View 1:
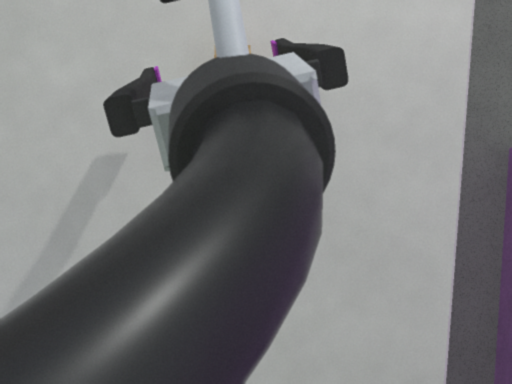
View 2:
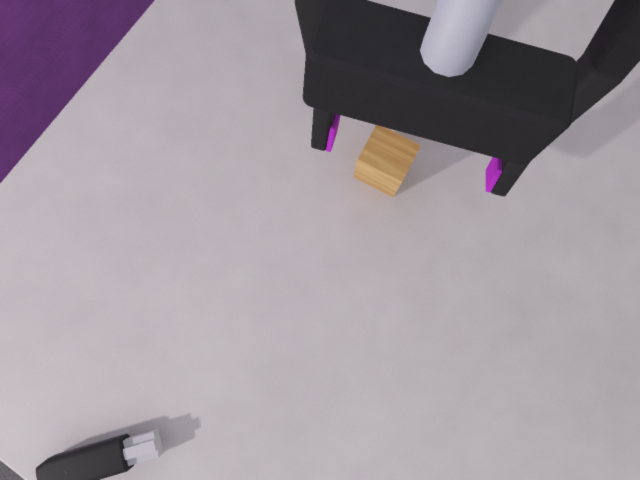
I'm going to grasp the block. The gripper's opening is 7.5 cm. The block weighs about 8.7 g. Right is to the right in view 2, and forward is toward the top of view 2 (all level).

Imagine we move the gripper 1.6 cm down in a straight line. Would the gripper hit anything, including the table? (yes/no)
no
